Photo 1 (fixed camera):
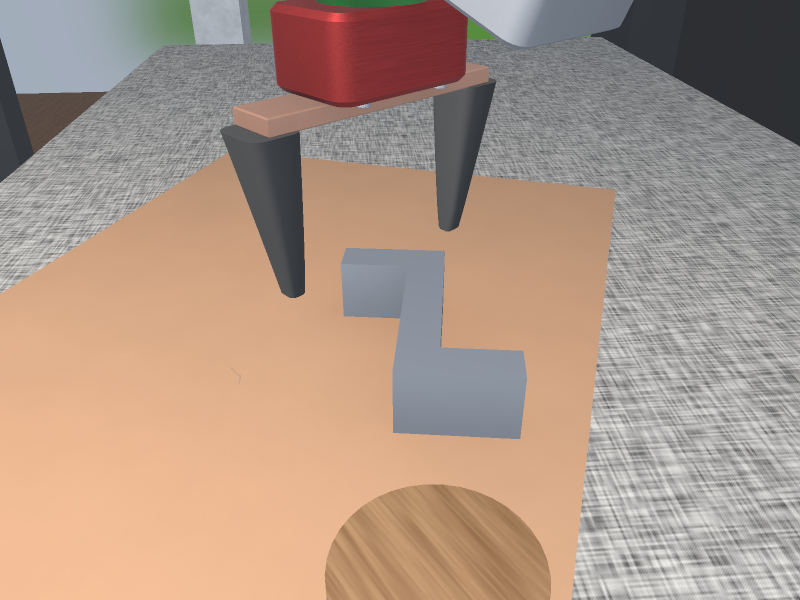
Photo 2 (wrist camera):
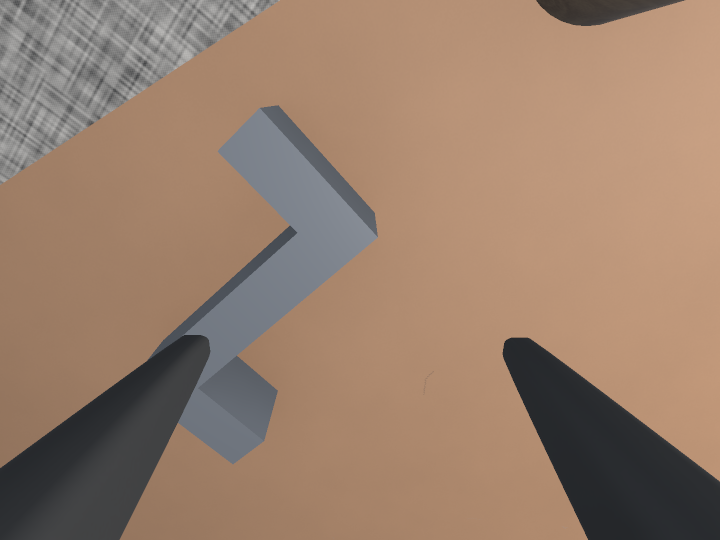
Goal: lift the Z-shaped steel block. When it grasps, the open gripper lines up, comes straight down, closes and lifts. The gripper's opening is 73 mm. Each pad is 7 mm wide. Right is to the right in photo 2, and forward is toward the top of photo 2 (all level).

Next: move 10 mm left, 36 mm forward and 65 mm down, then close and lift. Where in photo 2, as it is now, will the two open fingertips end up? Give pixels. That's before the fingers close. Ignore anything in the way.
(226, 159) and (430, 161)

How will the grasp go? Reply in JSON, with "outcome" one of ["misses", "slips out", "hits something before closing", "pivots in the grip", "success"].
{"outcome": "pivots in the grip"}

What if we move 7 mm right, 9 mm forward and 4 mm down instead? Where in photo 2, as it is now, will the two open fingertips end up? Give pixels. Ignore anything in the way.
(237, 306) and (531, 309)

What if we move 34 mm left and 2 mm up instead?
(65, 350) and (365, 353)

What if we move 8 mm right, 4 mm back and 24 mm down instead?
(263, 315) and (503, 316)

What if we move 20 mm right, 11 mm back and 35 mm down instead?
(307, 317) and (526, 318)

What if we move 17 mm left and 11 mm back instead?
(148, 381) and (432, 383)

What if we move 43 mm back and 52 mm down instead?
(265, 368) and (449, 370)

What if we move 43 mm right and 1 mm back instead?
(383, 349) and (675, 351)
